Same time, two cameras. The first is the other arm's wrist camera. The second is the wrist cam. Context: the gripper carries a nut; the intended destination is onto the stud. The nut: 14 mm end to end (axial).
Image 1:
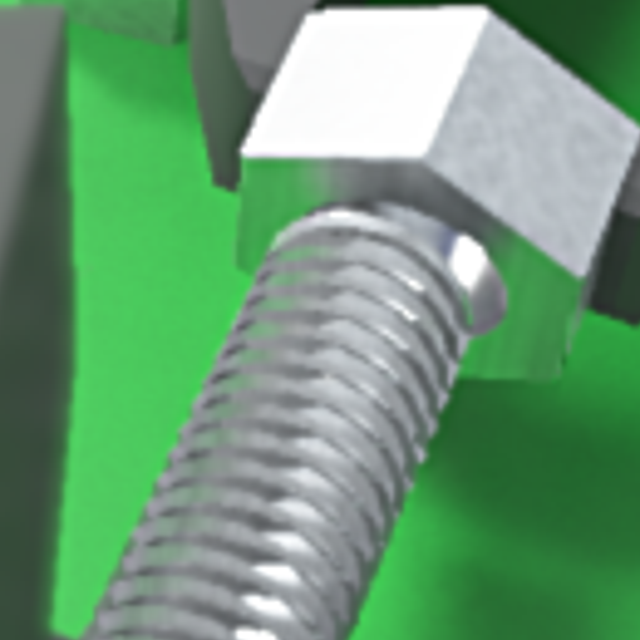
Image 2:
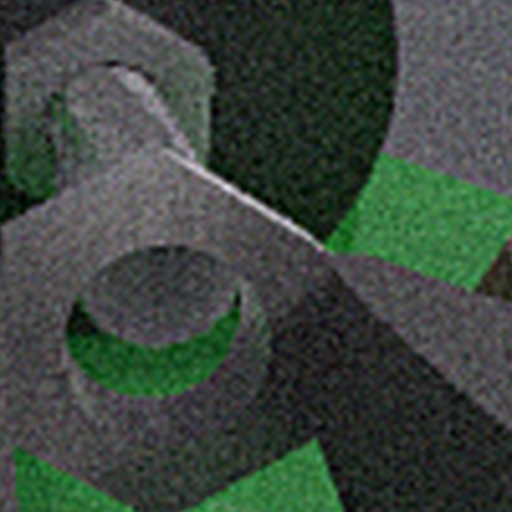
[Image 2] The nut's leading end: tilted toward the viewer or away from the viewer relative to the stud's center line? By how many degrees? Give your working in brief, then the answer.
Leading end at (150, 309)
10 mm back along its center line: (162, 336)
If it were straight, that would be at (164, 357)
The difference has a component of 20.4 px toward the viewer
At about 11.17 px/mm, that's 20.4 / 11.17 = 1.8 mm
Its back end leans asin(1.8 / 10) = 10° that way, so its leading end points away from the viewer
So: away, 10°

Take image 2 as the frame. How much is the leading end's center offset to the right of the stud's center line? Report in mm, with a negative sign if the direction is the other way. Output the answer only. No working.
-1.8
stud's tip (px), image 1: (370, 289)
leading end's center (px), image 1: (401, 271)
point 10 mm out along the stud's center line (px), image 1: (411, 196)
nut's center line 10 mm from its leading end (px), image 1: (447, 166)
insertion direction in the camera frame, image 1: [-0.32, 0.65, -0.70]
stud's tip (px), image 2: (159, 272)
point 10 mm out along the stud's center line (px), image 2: (174, 316)
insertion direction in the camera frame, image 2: [-0.01, -0.39, 0.92]
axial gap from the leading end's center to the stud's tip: 4.2 mm
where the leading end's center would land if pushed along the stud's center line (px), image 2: (144, 290)
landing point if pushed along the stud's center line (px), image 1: (383, 312)

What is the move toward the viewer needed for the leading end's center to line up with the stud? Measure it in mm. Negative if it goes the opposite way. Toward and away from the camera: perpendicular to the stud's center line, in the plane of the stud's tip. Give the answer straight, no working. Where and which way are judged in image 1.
1.6

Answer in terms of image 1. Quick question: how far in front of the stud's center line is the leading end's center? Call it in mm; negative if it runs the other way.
-1.6
